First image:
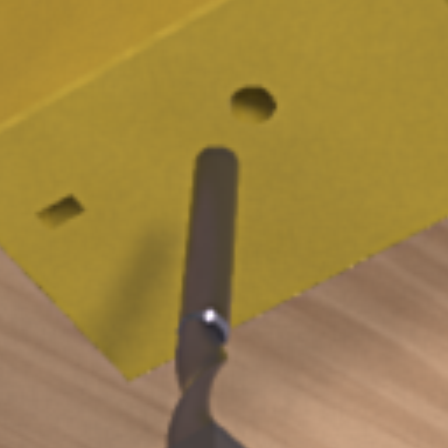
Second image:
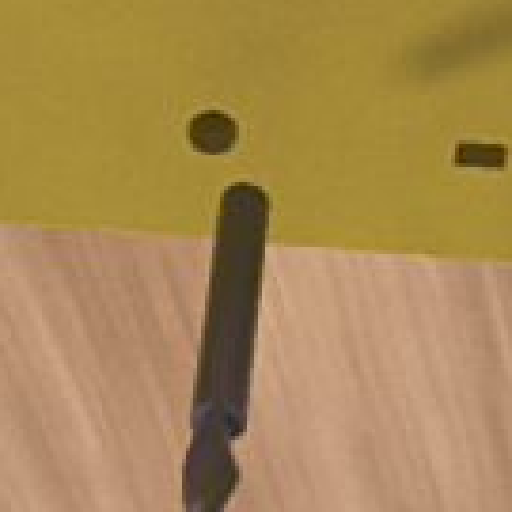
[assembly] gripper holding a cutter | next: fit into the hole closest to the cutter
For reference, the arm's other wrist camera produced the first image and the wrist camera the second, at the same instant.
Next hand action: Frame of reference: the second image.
Swing the cutter's tail end 3° right and 5° to the near side, pivoting on its leading end. Shift the cutter 3.2 mm left and 1.2 mm to the near side. Then push it straight in.
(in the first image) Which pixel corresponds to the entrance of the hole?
[252, 105]
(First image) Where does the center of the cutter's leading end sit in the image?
[217, 163]
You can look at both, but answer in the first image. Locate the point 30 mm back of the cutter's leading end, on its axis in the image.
[202, 348]
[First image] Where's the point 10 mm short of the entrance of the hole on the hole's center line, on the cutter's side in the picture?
[250, 164]
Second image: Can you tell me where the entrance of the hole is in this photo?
[212, 133]
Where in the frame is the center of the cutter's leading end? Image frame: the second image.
[245, 200]
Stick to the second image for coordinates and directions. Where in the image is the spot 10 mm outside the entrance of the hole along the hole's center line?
[208, 194]
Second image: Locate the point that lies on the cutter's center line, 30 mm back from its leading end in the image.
[215, 443]
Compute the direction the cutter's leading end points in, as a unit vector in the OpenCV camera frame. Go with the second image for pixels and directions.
[0.04, -0.65, 0.75]
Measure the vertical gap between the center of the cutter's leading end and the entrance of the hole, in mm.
8.7 mm
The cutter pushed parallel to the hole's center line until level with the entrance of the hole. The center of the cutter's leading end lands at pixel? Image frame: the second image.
[247, 146]
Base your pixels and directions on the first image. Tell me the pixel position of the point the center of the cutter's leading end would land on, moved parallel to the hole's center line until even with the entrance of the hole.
[219, 112]
